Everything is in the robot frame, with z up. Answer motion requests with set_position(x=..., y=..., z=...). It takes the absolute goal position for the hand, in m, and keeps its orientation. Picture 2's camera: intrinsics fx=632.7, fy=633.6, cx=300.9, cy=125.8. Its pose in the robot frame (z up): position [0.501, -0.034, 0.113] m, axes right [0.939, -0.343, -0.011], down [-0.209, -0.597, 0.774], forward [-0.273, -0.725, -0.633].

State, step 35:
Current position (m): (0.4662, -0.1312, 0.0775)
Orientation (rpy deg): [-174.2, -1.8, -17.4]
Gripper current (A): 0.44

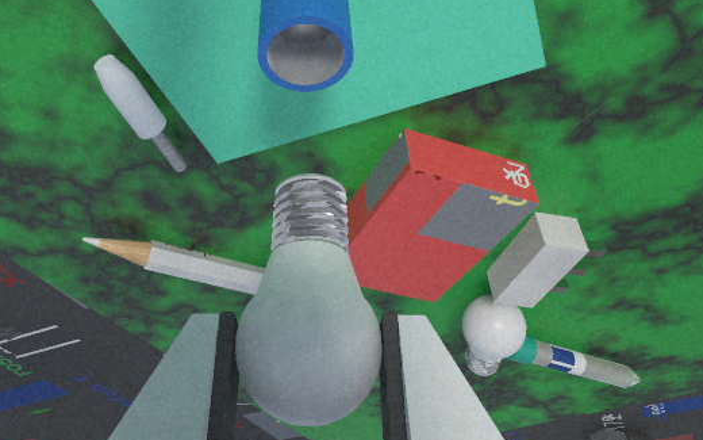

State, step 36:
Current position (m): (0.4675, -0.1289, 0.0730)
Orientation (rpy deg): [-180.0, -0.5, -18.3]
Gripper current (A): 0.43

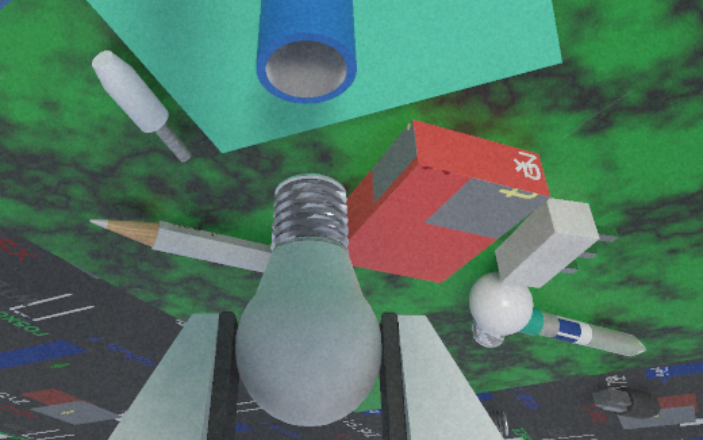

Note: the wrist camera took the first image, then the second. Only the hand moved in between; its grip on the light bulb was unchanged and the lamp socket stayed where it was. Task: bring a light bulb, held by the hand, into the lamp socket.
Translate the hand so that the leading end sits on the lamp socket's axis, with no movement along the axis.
set_position(x=0.4720, y=-0.1139, z=0.0730)

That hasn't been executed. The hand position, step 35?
(0.4662, -0.1312, 0.0775)

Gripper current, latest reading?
0.43 A
